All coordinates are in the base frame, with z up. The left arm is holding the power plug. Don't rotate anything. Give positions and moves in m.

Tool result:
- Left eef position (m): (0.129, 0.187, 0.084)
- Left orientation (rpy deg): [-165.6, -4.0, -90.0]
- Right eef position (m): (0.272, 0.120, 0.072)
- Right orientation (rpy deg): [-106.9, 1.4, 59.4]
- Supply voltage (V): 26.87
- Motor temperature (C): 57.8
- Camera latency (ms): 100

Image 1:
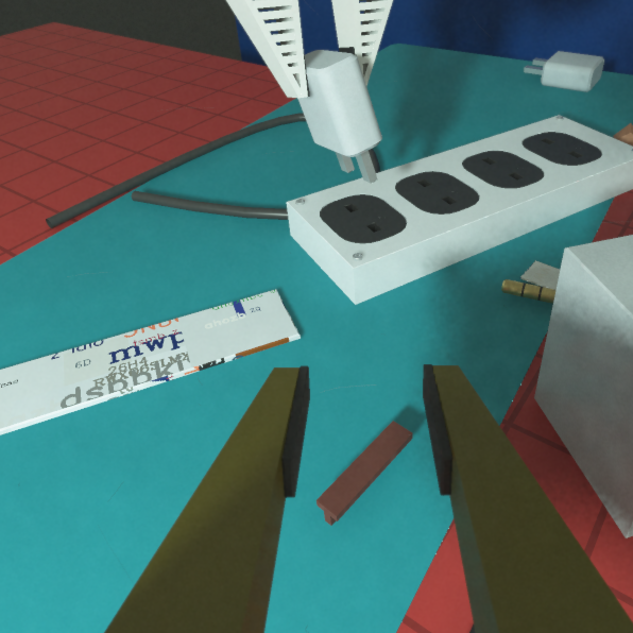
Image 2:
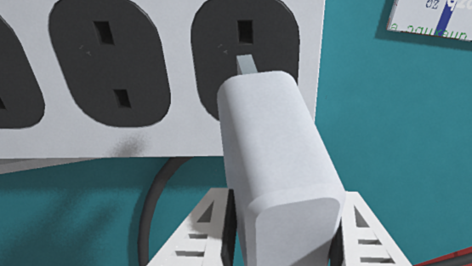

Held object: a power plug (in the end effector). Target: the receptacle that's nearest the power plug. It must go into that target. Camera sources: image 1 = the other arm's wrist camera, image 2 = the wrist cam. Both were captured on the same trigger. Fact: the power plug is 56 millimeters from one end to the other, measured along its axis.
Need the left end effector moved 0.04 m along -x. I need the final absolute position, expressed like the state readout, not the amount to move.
(0.089, 0.187, 0.084)
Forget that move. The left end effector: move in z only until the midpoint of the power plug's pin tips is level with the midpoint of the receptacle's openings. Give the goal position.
(0.129, 0.187, 0.061)
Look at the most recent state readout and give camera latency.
100 ms
